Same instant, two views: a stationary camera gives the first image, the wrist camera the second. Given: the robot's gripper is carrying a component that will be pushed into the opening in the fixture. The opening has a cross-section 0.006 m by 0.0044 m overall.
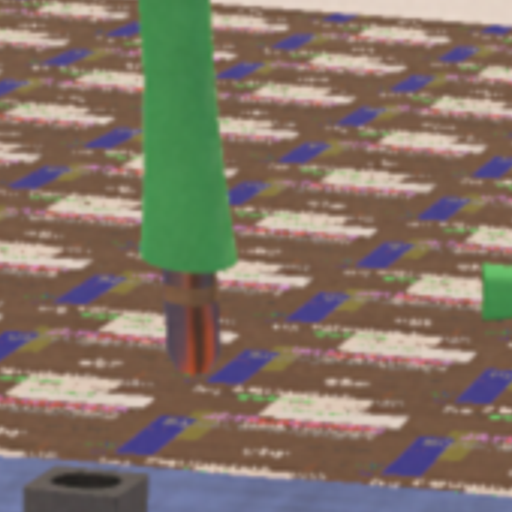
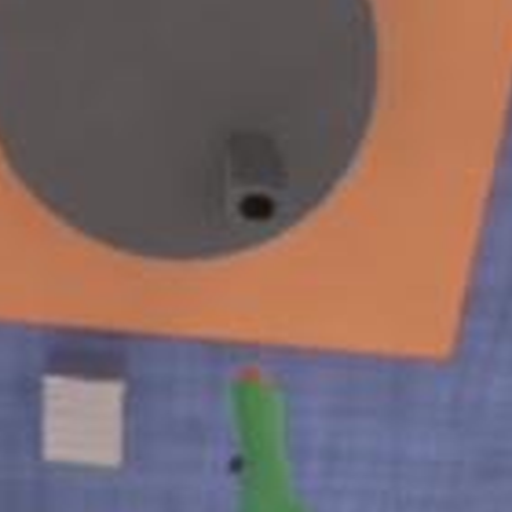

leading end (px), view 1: [194, 368]
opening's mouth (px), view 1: [86, 480]
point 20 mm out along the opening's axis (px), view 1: [91, 262]
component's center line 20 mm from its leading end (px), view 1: [184, 176]
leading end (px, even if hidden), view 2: [249, 370]
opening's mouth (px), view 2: [257, 207]
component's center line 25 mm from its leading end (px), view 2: [258, 429]
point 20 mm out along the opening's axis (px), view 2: [259, 262]
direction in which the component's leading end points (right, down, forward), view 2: [-0.06, -0.54, 0.84]
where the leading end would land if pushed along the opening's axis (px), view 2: [249, 363]
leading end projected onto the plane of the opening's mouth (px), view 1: [194, 392]
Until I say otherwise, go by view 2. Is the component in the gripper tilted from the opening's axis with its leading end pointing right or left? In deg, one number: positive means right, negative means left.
-2.3
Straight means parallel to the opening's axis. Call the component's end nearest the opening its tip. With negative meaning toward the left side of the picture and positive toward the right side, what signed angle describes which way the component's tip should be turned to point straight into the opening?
+2.3°
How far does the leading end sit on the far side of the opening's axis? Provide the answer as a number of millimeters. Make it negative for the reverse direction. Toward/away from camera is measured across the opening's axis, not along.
29
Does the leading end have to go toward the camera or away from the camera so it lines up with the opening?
toward
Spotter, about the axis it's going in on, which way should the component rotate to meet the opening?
Counterclockwise
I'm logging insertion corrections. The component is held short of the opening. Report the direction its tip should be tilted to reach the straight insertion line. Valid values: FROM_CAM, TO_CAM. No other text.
TO_CAM
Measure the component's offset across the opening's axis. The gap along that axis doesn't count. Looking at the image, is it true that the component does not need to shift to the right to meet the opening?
No
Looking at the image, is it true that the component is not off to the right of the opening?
Yes
